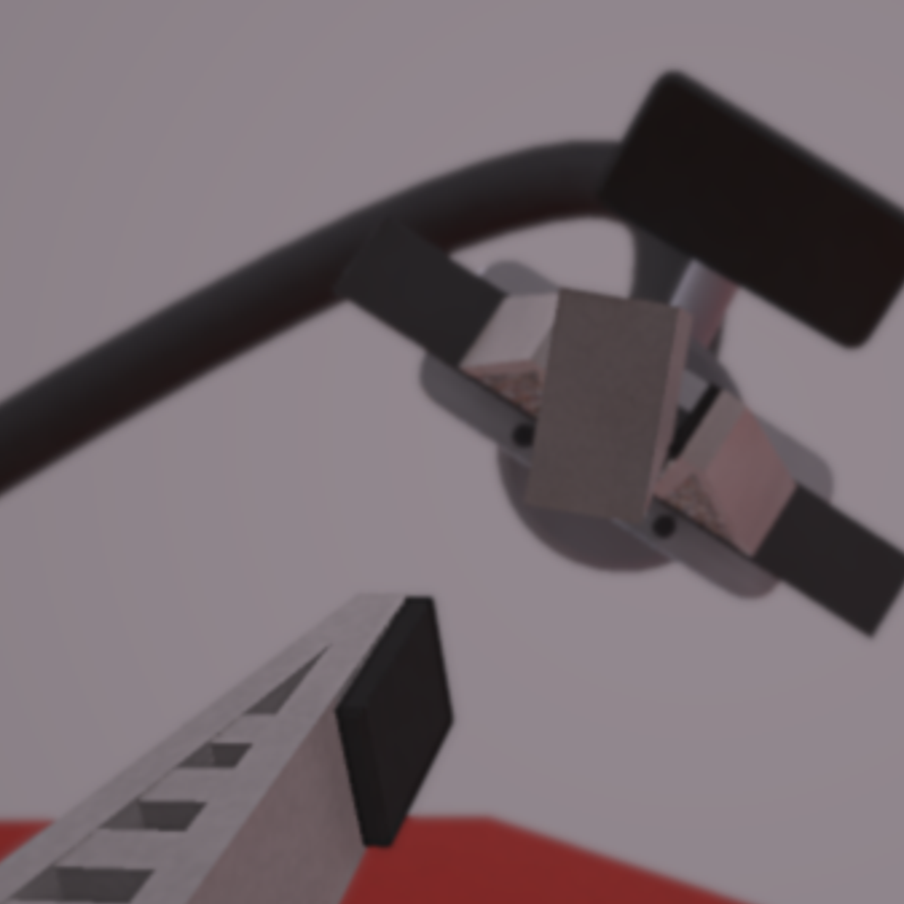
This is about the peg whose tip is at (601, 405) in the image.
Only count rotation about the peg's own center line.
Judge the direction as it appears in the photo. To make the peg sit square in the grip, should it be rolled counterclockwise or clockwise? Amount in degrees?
23° clockwise

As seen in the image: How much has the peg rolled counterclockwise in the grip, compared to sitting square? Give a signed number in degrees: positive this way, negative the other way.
23
